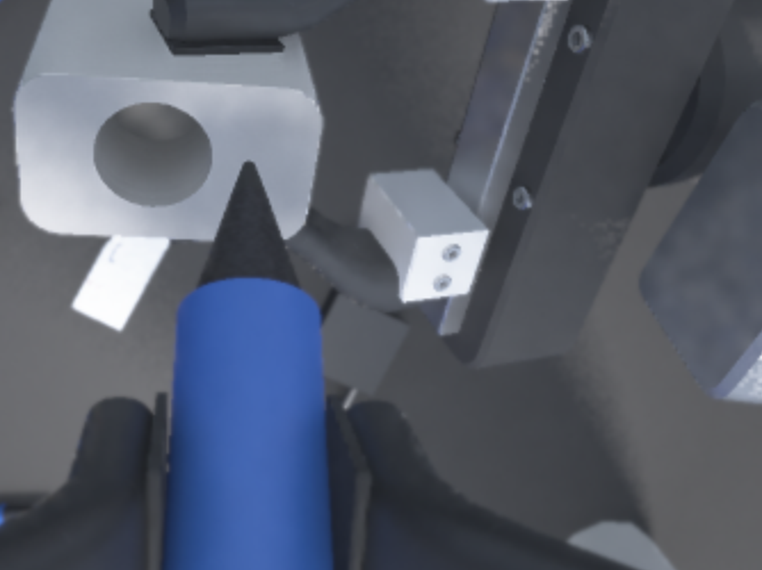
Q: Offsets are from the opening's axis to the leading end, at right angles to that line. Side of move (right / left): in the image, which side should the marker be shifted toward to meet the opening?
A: Left
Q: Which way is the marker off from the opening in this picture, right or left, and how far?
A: Right, 14.7 mm
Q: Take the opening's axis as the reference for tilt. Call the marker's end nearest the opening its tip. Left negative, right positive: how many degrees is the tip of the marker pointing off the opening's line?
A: 3°
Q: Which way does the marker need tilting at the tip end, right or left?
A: Left
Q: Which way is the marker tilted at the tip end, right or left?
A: Right
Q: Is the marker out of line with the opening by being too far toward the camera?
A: Yes
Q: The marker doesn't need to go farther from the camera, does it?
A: Yes, it does.
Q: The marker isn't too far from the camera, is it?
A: No, it isn't.
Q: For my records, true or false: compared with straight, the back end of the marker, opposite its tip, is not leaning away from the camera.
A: False
